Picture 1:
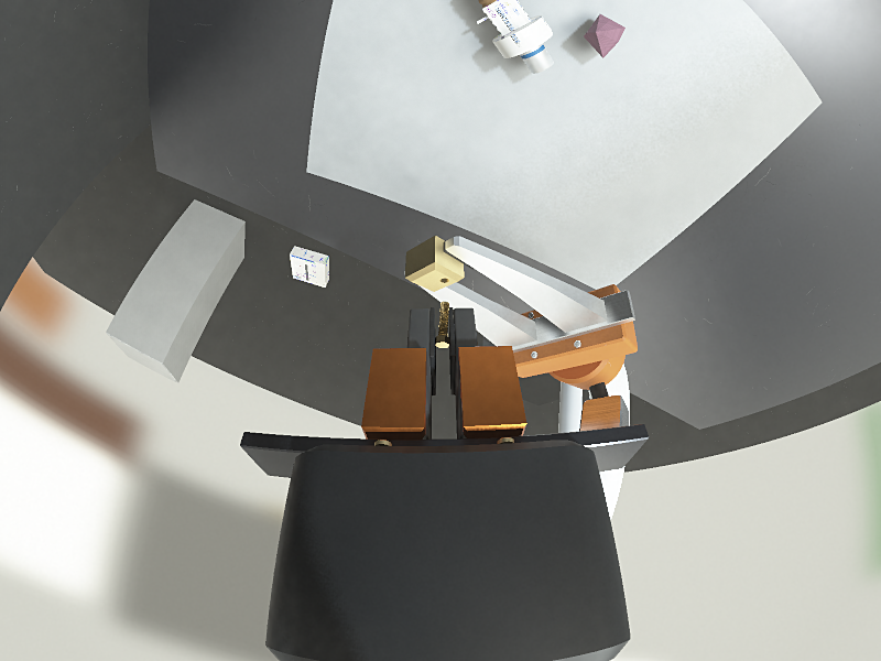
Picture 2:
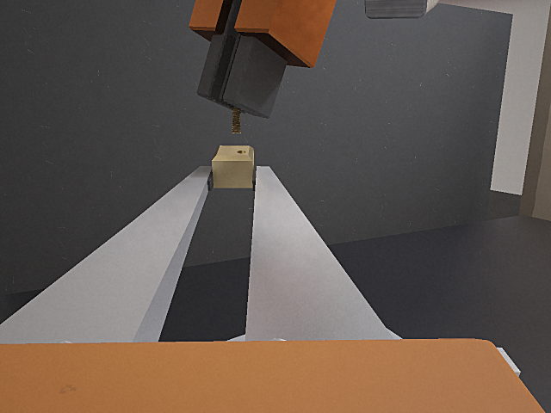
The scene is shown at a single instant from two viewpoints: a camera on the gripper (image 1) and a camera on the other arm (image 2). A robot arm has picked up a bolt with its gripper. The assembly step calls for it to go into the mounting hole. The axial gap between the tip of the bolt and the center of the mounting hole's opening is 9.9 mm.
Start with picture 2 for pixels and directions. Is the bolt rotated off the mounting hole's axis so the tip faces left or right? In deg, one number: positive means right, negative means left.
-3.2

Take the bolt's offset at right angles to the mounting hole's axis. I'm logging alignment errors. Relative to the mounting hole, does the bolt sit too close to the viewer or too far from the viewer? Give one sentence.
It sits too close to the viewer.

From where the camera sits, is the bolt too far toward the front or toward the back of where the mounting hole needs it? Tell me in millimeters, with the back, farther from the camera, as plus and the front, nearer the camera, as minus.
-2.0 mm

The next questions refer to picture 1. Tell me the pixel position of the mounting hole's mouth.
(444, 280)

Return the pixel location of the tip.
(445, 303)

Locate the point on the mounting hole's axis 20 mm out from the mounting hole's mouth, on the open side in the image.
(445, 322)

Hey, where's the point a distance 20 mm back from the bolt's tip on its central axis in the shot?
(442, 344)

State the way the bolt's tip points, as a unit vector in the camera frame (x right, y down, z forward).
[0.06, -0.88, 0.47]

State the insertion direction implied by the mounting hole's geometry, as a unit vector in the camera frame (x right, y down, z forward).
[0.00, -0.94, 0.35]

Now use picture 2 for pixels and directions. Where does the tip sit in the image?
(236, 132)

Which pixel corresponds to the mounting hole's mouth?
(241, 151)

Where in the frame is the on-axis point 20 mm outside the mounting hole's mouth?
(240, 109)

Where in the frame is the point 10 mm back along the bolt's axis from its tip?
(236, 110)

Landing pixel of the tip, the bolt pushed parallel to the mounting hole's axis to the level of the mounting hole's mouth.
(237, 153)

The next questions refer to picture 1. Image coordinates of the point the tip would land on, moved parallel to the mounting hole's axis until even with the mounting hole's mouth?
(444, 283)

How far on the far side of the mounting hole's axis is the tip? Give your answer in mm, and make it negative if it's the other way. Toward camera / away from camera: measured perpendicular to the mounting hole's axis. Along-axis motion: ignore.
+2.9

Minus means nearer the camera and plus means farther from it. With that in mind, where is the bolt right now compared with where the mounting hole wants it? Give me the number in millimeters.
+2.9 mm
